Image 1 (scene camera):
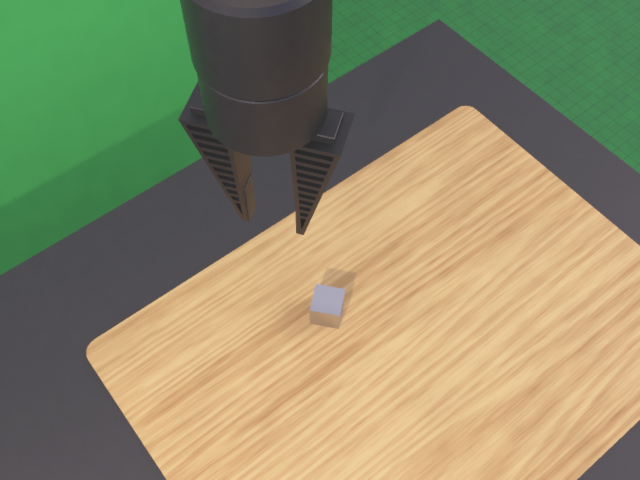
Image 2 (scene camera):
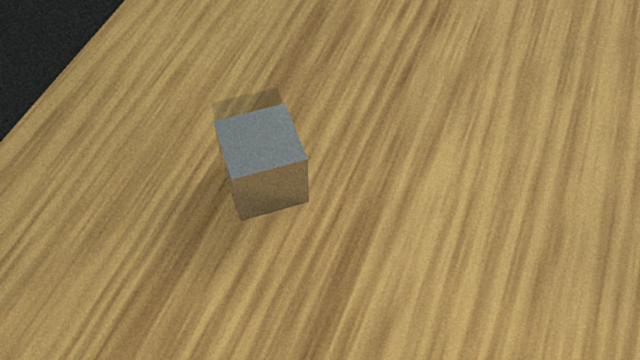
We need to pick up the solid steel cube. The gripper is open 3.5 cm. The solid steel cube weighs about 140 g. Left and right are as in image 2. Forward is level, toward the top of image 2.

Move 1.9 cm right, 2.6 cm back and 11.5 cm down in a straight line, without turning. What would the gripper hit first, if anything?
Nothing
